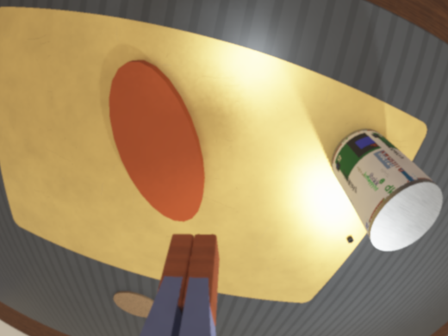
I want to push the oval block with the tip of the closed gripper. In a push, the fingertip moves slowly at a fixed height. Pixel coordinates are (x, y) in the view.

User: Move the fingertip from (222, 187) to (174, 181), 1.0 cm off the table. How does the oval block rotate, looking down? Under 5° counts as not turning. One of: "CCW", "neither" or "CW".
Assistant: CW
